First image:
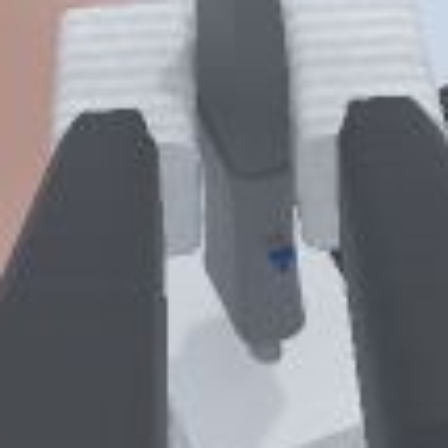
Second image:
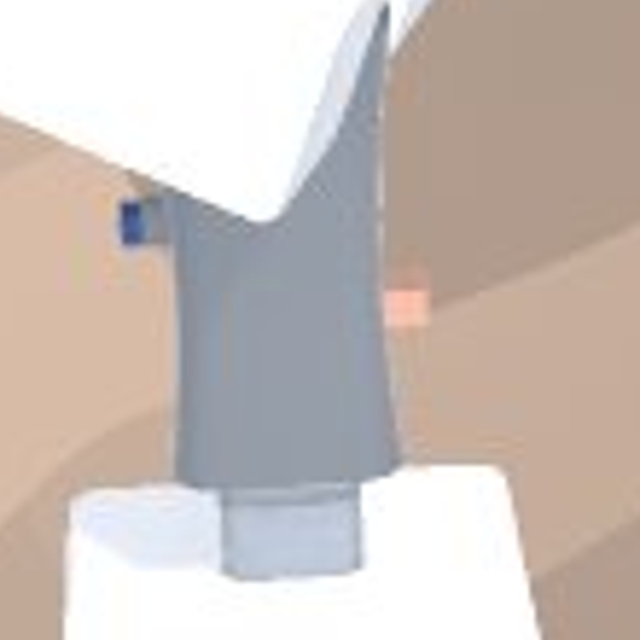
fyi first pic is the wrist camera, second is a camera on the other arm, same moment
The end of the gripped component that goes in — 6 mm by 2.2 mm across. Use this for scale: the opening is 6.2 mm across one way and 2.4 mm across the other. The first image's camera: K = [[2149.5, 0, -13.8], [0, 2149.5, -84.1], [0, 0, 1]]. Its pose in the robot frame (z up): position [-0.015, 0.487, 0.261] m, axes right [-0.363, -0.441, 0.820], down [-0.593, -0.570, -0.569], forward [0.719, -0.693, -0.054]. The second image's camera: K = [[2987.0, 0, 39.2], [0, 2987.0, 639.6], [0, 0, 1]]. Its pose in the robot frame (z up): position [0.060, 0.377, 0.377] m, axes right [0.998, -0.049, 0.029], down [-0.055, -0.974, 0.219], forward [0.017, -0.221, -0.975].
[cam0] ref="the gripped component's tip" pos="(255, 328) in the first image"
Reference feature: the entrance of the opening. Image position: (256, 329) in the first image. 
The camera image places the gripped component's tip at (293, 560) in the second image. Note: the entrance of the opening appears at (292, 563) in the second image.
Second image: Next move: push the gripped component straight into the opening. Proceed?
Yes. It's lined up and straight, so slide it straight in.

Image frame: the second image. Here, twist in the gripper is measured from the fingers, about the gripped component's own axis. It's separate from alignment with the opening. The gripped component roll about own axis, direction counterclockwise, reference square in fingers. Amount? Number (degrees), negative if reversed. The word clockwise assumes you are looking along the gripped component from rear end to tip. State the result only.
20
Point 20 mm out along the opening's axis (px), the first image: (248, 164)
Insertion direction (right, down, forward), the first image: [0.11, 0.69, 0.71]
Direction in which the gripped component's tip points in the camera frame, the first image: [0.12, 0.69, 0.71]
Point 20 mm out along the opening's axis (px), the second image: (267, 131)
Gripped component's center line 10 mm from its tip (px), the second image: (281, 353)
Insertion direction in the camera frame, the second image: [0.09, 0.84, 0.54]
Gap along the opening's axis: 0 mm
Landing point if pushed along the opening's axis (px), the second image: (293, 563)
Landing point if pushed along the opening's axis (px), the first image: (255, 329)
